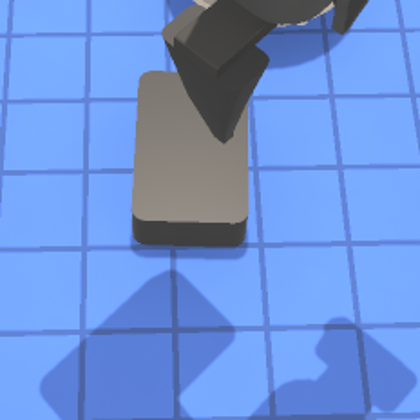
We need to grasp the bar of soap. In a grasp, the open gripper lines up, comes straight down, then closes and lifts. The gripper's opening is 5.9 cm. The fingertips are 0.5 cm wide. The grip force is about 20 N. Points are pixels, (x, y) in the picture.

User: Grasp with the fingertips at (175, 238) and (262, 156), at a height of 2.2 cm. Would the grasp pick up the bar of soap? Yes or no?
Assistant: No
